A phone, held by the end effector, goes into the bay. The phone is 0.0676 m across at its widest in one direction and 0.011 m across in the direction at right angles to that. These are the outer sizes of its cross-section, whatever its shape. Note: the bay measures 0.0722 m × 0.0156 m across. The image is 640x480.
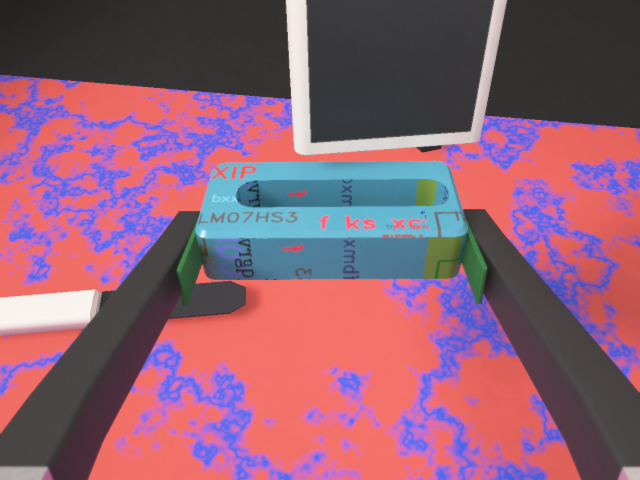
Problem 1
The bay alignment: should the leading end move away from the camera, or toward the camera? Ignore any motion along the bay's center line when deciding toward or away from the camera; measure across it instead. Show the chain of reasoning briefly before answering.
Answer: Leading end at (387, 141), bay at (342, 192)
Gap along the axis ≈ 7.2 mm
Pushed straight in, it lands at (386, 158)
Its miss has a component of 35.6 px away from the camera
Scale that way ≈ 1.59 px/mm
Offset = 35.6 / 1.59 = 22.4 mm
=> Toward
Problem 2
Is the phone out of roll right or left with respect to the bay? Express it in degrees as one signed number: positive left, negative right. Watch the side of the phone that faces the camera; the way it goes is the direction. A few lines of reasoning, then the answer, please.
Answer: Across its leading end, its midline runs from (294, 148) to (478, 135)
Matched to the bay, that would run from (294, 142) to (481, 140)
So it's rolled about 7° right
=> -7
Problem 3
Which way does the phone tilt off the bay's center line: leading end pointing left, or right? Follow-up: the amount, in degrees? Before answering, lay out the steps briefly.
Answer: Leading end at (387, 141)
30 mm back along its center line: (393, 61)
If it were straight, that would be at (393, 61)
The difference has a component of 0.1 px right
At about 3.09 px/mm, that's 0.1 / 3.09 = 0.0 mm
Its back end leans asin(0.0 / 30) = 0° that way
=> 0 deg
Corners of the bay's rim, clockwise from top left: (239, 180), (444, 178), (451, 205), (233, 207)
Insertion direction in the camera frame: [0.02, 0.76, 0.65]
